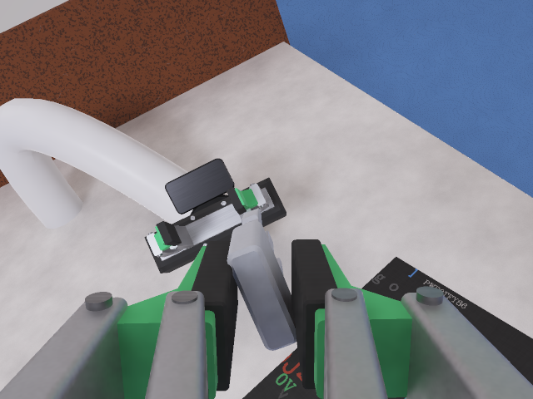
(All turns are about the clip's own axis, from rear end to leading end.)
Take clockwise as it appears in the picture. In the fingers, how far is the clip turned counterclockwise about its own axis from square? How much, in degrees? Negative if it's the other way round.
21

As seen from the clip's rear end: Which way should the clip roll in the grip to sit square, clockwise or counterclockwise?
clockwise

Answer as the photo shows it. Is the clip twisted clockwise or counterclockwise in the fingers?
counterclockwise

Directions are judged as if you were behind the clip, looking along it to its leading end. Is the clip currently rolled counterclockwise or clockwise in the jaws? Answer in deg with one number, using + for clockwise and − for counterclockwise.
-21
